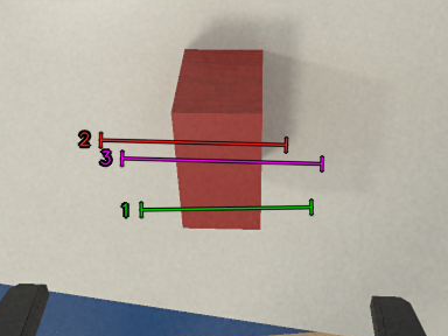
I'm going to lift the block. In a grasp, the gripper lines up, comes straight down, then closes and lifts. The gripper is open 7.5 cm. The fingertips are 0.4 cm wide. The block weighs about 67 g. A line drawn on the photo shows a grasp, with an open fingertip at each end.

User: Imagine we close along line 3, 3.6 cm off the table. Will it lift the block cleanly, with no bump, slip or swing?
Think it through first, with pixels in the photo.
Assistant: Open fingertips: (122, 158) and (322, 163)
Way in: clear.
The fingers overlap it by 0.6 cm from their tips.
Width at the pads: 3.0 cm
Once gripped, the pads press on it head-on.
Weight: about 67 g
Center of mass: (222, 139), 0.2 cm horizontally from the middle of where it's gripped
The pads can hold that.
Answer: Yes.
